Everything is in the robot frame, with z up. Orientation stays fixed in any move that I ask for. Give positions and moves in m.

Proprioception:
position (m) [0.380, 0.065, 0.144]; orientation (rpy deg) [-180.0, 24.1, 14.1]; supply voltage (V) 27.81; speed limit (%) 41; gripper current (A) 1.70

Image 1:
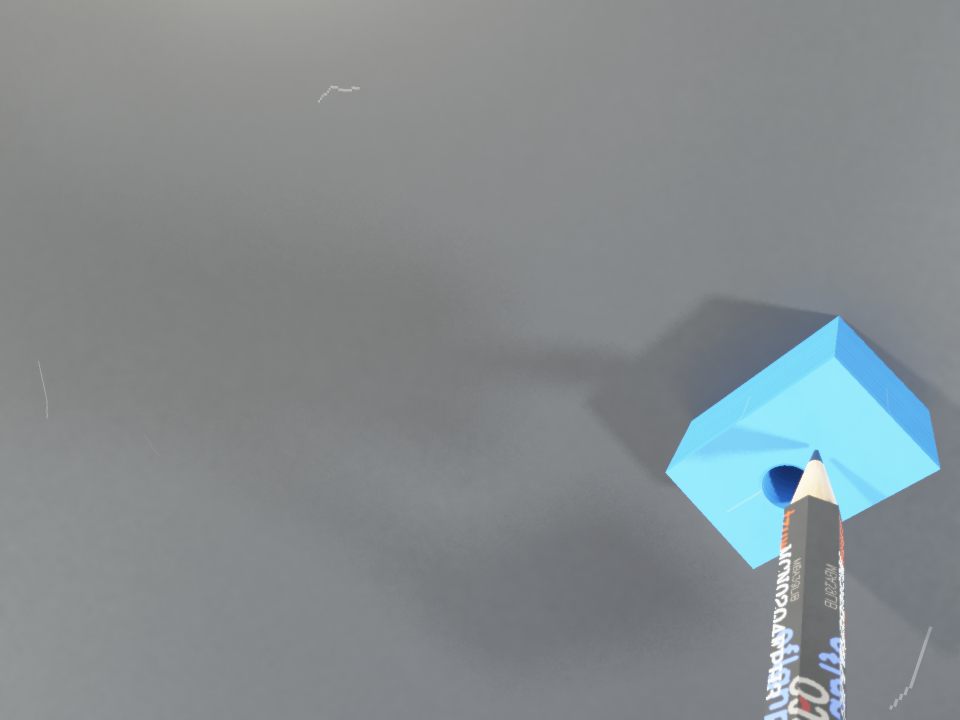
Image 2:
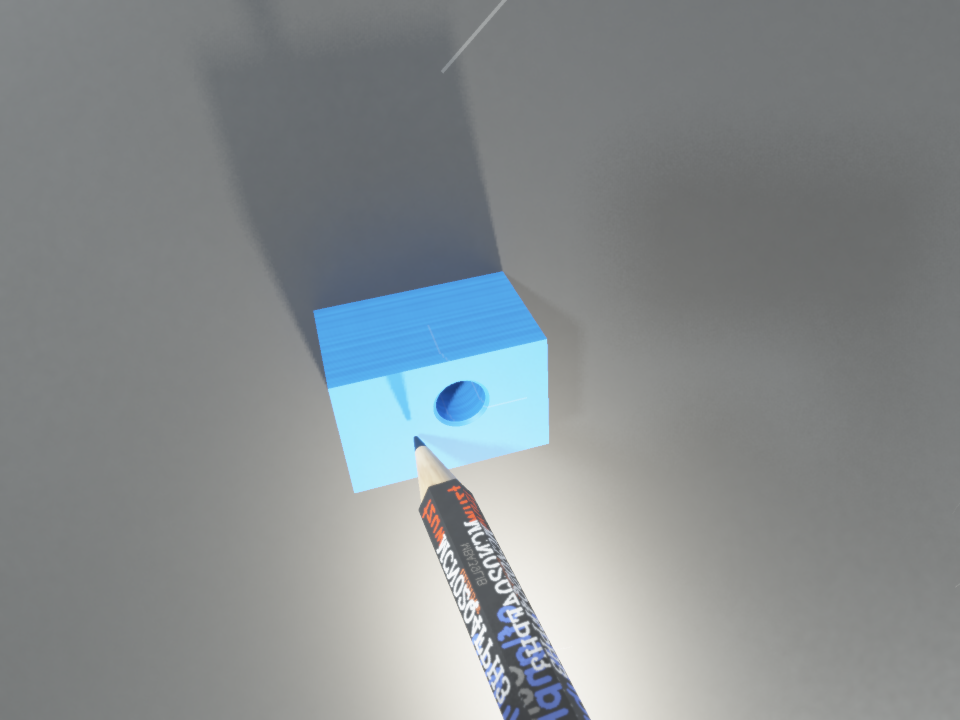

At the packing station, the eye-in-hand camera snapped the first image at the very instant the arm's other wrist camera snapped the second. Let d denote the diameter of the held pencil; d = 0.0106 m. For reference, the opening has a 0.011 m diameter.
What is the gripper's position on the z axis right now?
0.144

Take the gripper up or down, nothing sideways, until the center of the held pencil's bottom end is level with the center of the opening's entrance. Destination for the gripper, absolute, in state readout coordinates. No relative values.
[0.380, 0.065, 0.142]

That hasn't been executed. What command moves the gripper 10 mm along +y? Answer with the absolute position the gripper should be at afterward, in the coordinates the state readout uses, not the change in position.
[0.380, 0.075, 0.144]
